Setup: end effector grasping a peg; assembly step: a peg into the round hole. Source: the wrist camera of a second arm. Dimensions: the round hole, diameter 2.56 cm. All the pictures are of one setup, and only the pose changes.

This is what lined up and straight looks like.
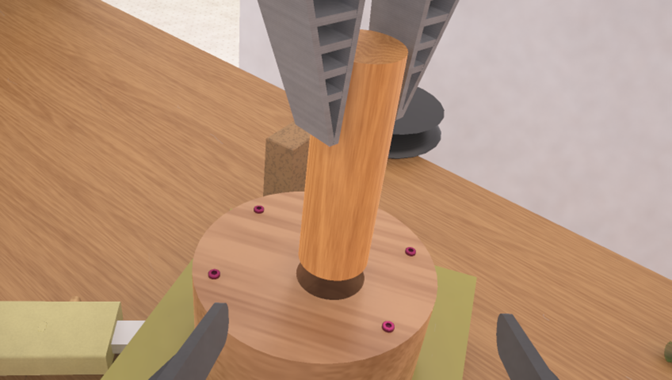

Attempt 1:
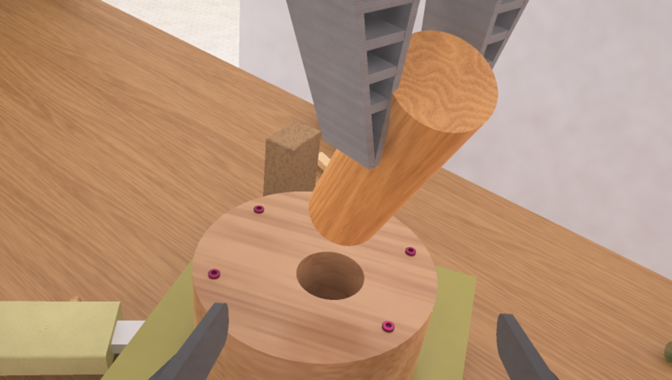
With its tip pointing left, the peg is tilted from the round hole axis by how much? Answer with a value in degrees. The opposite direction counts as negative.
+12

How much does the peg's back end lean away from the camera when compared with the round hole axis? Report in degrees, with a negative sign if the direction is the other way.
-30

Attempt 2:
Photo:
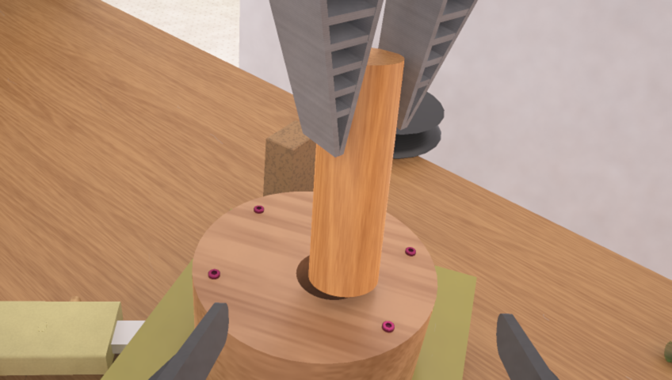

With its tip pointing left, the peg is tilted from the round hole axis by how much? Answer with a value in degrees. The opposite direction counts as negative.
-3

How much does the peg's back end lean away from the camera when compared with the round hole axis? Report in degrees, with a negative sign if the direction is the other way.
+10
